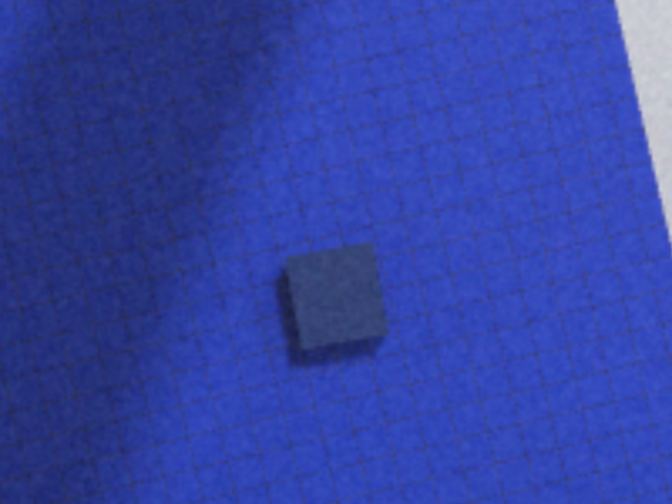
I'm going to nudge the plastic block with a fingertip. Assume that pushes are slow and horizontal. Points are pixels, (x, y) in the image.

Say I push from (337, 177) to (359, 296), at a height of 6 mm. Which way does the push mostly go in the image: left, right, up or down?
down

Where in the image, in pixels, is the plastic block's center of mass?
(338, 295)

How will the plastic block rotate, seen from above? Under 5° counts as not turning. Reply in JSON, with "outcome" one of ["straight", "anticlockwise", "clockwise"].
{"outcome": "clockwise"}
